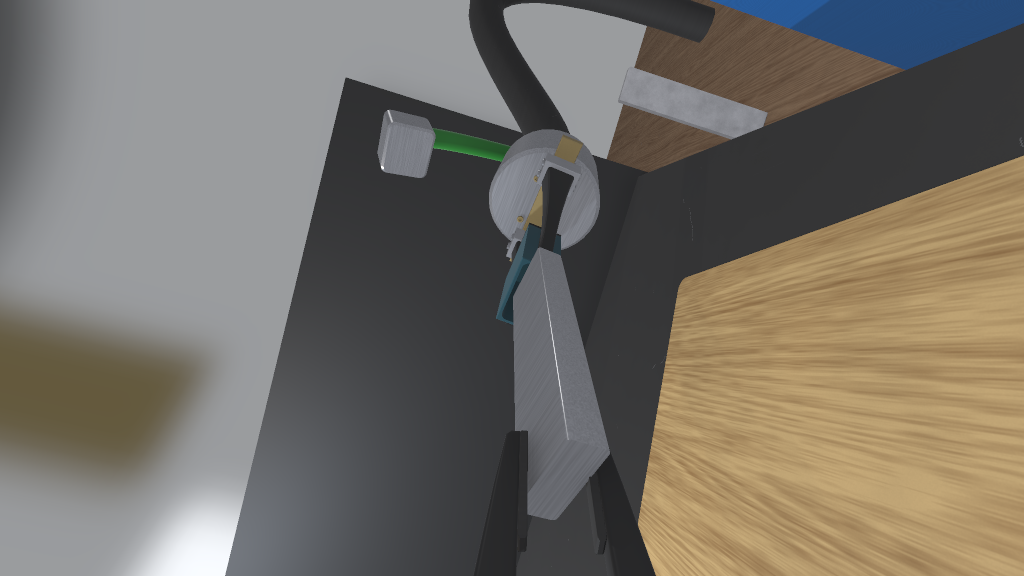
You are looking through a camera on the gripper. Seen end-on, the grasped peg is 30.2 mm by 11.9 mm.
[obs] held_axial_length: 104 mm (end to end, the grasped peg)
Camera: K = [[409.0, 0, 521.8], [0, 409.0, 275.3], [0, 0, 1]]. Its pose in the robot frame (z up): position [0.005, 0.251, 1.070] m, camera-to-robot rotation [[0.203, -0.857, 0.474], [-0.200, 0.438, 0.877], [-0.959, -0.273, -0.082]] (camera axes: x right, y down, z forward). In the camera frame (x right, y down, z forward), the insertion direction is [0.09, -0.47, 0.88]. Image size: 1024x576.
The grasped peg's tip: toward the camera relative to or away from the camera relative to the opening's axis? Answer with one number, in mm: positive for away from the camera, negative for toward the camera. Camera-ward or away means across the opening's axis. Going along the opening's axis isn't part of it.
-12

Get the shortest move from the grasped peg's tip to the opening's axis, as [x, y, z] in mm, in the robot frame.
[-6.6, 10.1, 1.1]

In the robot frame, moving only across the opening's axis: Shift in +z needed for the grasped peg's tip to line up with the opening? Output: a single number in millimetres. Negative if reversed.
+1

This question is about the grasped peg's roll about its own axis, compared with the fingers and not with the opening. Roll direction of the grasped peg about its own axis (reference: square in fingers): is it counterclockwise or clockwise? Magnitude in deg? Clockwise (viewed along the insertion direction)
Clockwise, 23°

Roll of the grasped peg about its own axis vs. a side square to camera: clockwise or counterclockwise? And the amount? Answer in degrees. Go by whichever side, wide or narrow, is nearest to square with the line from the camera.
Clockwise, 31°

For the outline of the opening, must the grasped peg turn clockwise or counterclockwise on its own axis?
Counterclockwise

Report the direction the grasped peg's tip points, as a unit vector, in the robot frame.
[0.82, 0.56, 0.09]

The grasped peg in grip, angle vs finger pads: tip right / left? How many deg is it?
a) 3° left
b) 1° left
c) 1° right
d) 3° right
a

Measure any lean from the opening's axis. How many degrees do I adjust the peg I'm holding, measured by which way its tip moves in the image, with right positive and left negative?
7°

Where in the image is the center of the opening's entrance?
(527, 296)

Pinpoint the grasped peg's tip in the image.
(536, 277)

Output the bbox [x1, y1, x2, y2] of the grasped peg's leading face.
[512, 246, 561, 306]

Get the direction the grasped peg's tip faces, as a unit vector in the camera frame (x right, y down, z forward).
[-0.03, -0.48, 0.87]

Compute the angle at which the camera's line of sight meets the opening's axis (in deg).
31°

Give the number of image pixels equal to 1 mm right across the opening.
2.0

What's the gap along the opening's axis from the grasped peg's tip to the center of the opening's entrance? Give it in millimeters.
1 mm

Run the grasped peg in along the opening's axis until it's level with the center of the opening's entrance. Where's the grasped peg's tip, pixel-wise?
(536, 276)

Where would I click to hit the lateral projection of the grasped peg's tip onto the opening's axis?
(526, 297)

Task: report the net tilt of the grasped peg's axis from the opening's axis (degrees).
7°
